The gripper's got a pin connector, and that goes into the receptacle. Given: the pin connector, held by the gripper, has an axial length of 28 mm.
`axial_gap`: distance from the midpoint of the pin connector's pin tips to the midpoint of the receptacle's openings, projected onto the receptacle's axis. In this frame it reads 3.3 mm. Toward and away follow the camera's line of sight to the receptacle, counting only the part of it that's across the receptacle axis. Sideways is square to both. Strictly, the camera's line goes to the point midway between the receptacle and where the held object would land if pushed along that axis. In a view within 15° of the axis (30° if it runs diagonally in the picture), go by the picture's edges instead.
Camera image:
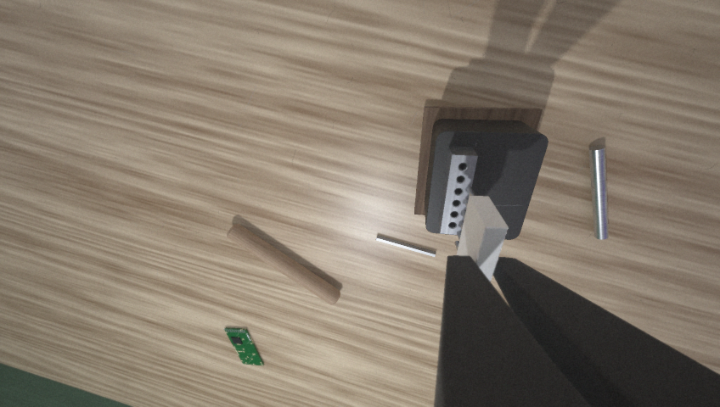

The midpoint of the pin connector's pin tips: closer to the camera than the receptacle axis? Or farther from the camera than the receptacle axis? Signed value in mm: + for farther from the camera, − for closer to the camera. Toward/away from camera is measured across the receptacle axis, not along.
7.0
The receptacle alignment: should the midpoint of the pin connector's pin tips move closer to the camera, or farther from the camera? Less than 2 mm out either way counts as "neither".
Closer
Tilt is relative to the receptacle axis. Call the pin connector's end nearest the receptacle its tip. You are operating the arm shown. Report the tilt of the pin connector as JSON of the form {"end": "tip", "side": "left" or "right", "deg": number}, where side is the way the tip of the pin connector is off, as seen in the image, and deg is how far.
{"end": "tip", "side": "left", "deg": 4}
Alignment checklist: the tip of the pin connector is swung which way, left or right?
left
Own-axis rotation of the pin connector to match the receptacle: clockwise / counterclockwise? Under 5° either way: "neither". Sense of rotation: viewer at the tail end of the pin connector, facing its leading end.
neither
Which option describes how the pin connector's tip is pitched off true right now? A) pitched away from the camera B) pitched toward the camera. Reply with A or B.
B
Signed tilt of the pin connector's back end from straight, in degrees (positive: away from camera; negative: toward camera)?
+6°
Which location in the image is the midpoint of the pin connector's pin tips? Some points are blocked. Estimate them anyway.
(462, 217)
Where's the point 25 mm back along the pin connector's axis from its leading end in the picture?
(481, 262)
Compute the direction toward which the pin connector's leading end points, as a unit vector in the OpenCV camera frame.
[0.07, -0.53, 0.85]
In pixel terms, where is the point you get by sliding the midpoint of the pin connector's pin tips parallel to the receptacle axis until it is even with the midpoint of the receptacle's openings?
(461, 212)
